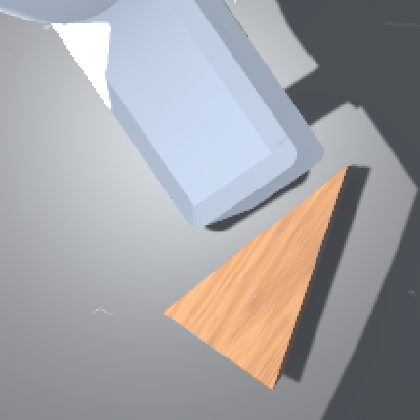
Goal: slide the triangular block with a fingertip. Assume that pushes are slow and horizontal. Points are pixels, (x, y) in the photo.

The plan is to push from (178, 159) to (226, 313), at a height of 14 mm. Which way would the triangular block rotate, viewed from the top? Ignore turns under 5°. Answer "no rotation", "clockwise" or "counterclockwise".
counterclockwise
